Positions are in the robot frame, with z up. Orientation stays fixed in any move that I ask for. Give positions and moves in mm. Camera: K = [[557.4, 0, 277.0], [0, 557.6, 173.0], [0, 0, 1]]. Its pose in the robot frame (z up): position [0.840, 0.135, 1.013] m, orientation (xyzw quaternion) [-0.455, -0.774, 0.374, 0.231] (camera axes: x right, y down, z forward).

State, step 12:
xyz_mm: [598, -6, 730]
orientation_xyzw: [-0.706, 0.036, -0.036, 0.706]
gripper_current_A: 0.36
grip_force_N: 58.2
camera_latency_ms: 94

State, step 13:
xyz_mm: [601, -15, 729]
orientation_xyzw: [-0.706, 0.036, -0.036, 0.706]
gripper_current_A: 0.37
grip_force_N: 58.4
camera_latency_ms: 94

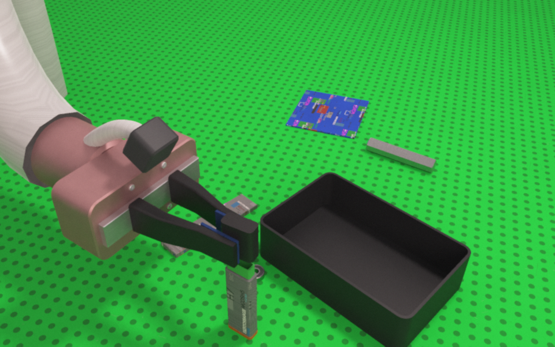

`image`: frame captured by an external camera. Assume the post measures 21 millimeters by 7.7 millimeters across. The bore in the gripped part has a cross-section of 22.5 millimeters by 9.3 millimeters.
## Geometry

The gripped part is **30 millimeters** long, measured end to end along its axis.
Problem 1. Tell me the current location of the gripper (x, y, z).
[601, -15, 729]

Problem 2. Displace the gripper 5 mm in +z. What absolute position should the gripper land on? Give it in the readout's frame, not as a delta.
[601, -15, 734]

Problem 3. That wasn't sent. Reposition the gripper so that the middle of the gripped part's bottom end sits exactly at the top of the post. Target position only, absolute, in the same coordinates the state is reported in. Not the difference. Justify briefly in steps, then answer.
Now at [601, -15, 729]
Move by [0, 0, -10]
x: 601 + 0 = 601
y: -15 + 0 = -15
z: 729 - 10 = 719
=> [601, -15, 719]

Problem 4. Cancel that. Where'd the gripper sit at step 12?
[598, -6, 730]

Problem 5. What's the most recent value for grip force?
58.4 N
